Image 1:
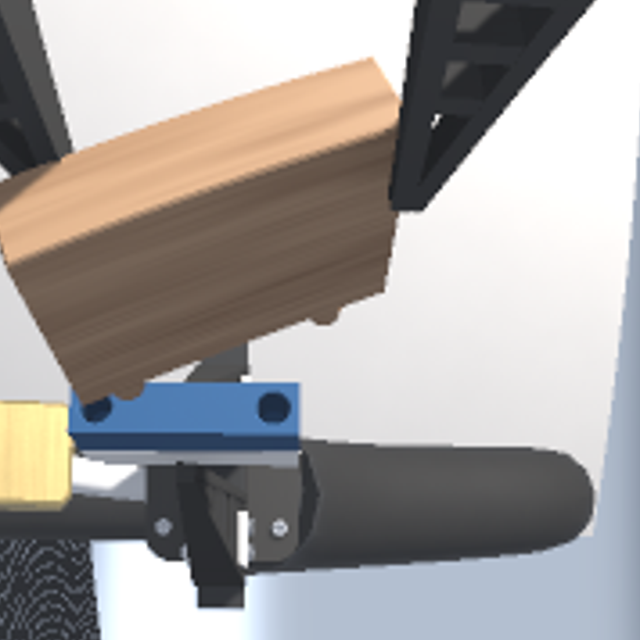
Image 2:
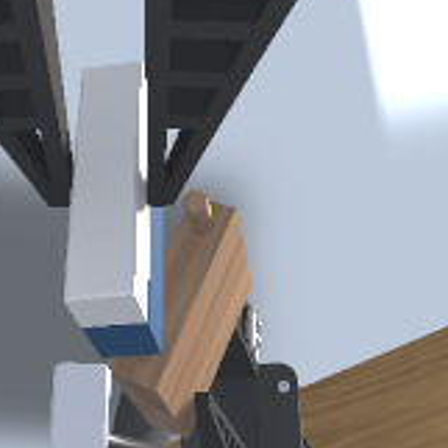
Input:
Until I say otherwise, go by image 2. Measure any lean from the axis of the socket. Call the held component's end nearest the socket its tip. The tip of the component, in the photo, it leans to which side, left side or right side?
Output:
left
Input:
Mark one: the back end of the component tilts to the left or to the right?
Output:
right
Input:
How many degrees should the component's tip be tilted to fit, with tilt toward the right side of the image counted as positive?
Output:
2°
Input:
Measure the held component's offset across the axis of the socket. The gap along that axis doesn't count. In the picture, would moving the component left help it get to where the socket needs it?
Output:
Yes
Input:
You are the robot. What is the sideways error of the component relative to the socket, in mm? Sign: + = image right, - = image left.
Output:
+4.4 mm
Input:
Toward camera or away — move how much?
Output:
9.5 mm toward the camera.
